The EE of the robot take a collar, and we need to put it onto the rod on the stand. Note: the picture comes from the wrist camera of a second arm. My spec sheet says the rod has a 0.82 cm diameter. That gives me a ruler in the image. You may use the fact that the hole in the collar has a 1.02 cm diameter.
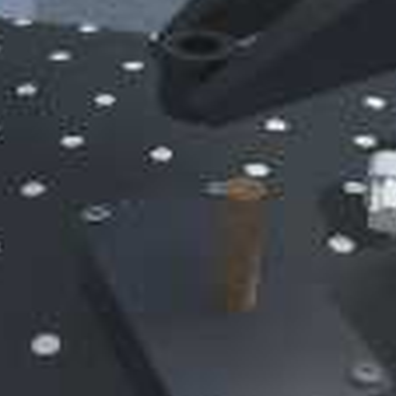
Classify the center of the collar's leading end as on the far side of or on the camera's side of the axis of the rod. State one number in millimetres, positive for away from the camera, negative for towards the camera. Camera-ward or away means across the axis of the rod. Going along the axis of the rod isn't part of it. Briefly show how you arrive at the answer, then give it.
Bottom at (197, 106), rod at (244, 187)
Gap along the axis ≈ 2.5 mm
Pushed straight on, it lands at (196, 115)
Its miss has a component of 69.8 px away from the camera
Scale that way ≈ 2.29 px/mm
Offset = 69.8 / 2.29 = 30.5 mm
Answer: 30.5
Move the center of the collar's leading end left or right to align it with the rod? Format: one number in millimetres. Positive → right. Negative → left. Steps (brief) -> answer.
Bottom at (197, 106), rod at (244, 187)
Gap along the axis ≈ 2.5 mm
Pushed straight on, it lands at (196, 115)
Its miss has a component of 51.0 px left
Scale that way ≈ 4.63 px/mm
Offset = 51.0 / 4.63 = 11.0 mm
Answer: 11.0
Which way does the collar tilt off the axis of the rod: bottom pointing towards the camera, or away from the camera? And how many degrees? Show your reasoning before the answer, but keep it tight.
If it were straight, the collar would be seen about 63° from end-on
It's seen about 63° from end-on
Its upper end leans 63 - 63 = 0°
Answer: 0°
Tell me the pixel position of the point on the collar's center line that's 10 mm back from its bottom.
(198, 66)
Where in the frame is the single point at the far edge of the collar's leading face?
(199, 89)
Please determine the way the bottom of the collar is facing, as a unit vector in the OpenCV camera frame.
[-0.05, 0.76, 0.65]
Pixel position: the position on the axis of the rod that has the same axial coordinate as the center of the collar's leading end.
(245, 177)
